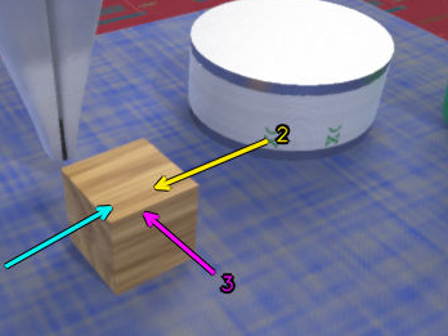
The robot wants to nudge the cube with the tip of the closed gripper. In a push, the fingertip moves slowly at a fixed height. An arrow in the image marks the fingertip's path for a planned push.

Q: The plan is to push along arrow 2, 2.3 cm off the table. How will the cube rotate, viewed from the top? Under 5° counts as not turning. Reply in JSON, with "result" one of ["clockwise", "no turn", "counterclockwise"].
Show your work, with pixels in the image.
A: The push goes from (266, 141) to (156, 187).
In the image, it goes mostly left.
The center of mass is at (130, 214). Projected to the push's height, it's at (129, 198).
The push's line passes through the center of mass.
Pushing left, through the center of mass, slides it with almost no turn.
Answer: {"result": "no turn"}
